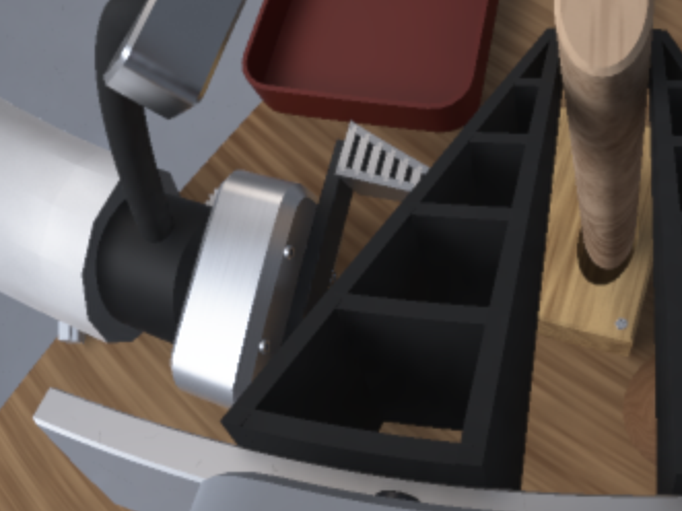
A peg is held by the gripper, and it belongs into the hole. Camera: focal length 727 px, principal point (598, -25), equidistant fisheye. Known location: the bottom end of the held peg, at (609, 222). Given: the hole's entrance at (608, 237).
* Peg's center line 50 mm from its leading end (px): (608, 168)
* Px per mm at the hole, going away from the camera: 2.6
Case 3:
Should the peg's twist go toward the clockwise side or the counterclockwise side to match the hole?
clockwise
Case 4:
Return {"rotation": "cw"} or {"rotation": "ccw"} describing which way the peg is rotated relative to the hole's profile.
{"rotation": "ccw"}
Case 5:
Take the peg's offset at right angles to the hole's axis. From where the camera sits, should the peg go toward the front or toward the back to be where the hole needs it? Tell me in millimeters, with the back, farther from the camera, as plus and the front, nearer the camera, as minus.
-2 mm
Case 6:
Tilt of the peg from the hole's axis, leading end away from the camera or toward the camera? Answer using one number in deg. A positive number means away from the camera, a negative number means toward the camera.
0
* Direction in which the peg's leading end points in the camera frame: [0.02, 0.61, 0.79]
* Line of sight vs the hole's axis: 16 deg
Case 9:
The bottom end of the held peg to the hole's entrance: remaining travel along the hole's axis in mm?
Unclear from this far: about 0 to 21 mm. A closer look would help.
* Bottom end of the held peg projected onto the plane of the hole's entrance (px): (608, 232)
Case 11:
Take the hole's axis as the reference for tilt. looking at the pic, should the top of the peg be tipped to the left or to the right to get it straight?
right
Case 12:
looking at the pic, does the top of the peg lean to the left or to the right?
left
